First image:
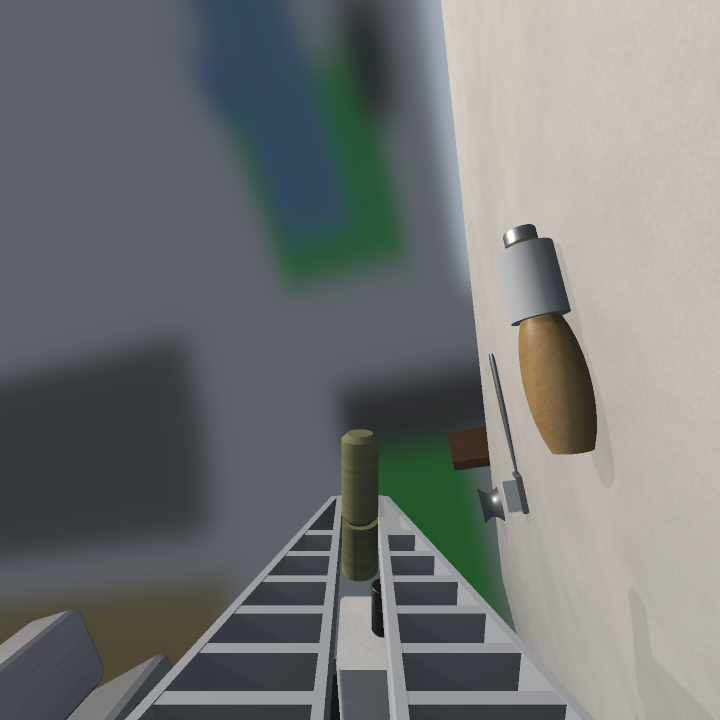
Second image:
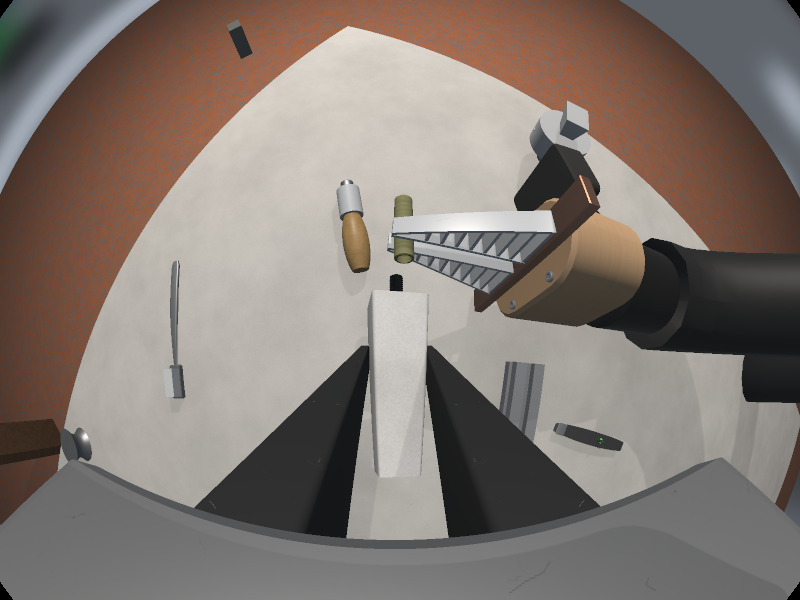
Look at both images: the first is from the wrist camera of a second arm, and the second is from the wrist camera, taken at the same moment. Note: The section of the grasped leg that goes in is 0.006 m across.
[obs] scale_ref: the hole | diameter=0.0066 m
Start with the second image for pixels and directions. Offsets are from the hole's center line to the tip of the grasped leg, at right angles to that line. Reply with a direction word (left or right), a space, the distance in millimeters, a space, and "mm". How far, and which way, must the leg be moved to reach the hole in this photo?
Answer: right 3.6 mm
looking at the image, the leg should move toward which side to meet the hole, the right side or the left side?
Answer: the right side
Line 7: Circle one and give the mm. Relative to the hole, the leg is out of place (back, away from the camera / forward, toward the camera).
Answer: Back, away from the camera, 5.4 mm
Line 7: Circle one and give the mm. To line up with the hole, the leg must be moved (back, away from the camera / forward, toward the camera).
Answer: Forward, toward the camera, 5.4 mm
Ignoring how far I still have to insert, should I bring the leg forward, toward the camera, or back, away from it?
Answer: I should bring it forward.
